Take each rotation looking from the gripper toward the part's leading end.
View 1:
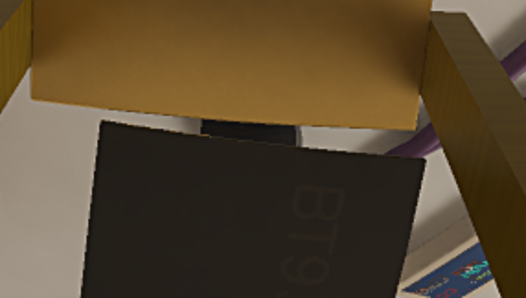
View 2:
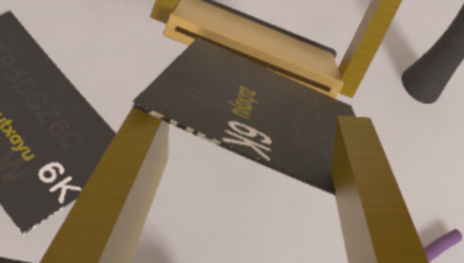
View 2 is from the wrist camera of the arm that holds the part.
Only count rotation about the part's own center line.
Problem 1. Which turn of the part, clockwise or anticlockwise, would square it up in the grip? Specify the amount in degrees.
Anticlockwise, 20°
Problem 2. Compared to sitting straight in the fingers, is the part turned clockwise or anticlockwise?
Clockwise
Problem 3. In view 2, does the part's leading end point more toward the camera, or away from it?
Away
